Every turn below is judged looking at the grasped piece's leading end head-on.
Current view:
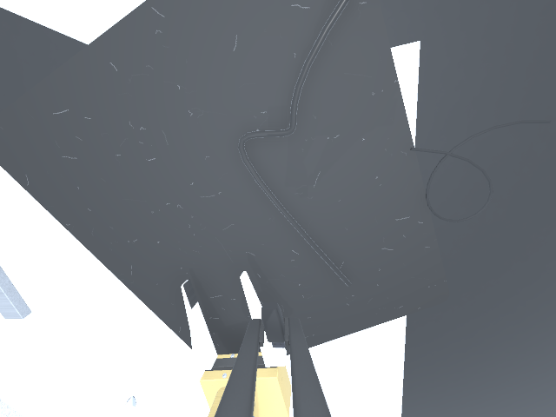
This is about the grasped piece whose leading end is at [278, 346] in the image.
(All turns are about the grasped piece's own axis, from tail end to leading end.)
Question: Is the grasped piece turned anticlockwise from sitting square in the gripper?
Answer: Yes
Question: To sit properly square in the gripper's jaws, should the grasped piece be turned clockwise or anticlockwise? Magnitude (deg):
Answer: Clockwise, 10.1°
